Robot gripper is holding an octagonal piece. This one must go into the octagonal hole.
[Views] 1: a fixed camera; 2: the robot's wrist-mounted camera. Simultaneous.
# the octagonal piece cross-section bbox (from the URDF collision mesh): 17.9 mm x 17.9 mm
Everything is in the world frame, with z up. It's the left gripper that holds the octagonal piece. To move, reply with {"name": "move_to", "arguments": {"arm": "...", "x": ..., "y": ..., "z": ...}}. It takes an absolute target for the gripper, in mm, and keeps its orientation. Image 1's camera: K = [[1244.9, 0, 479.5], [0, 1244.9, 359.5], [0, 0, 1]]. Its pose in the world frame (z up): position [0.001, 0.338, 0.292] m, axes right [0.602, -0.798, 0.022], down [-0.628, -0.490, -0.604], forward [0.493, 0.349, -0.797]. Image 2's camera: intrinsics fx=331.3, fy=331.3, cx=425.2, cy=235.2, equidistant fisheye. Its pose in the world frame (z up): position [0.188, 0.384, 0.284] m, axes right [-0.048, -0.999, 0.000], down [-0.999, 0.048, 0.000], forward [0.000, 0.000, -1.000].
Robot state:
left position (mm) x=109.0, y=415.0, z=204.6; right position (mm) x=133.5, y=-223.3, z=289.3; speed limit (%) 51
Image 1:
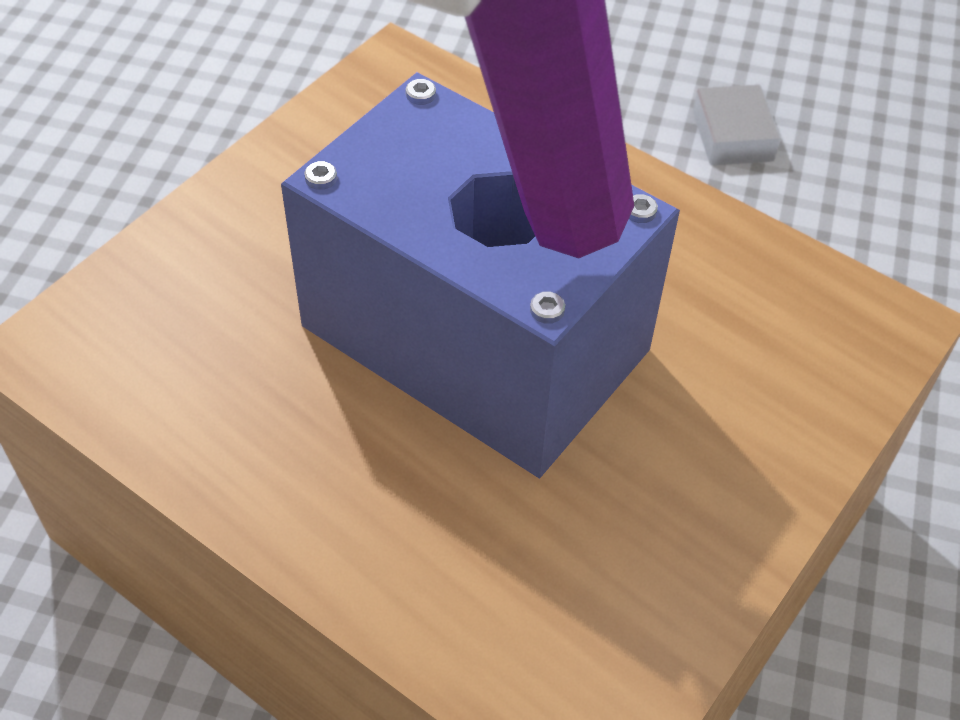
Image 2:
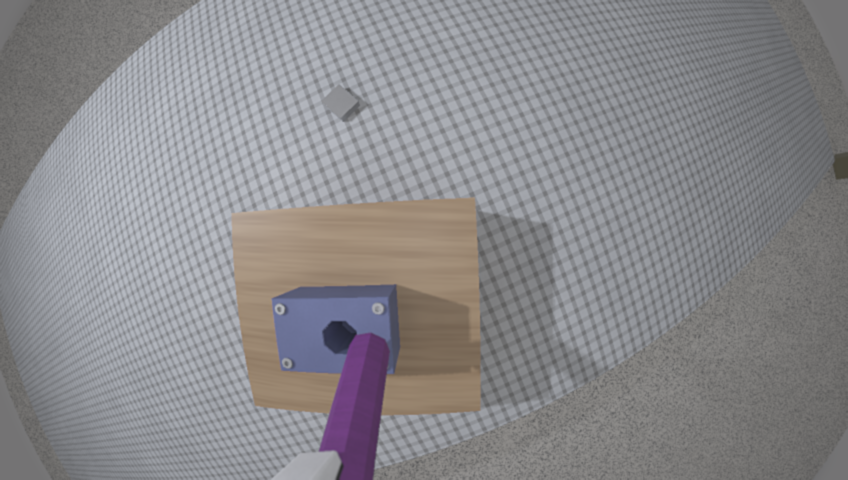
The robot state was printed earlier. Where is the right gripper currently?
x=133.5, y=-223.3, z=289.3
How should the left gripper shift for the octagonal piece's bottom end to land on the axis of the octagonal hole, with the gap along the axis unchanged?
{"name": "move_to", "arguments": {"arm": "left", "x": 110.2, "y": 432.6, "z": 204.6}}
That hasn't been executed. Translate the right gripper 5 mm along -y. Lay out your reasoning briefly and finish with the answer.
Now at x=133.5, y=-223.3, z=289.3
Move by x=0.0, y=-5.0, z=0.0
x: 133.5 + 0.0 = 133.5
y: -223.3 - 5.0 = -228.3
z: 289.3 + 0.0 = 289.3
Answer: {"name": "move_to", "arguments": {"arm": "right", "x": 133.5, "y": -228.3, "z": 289.3}}
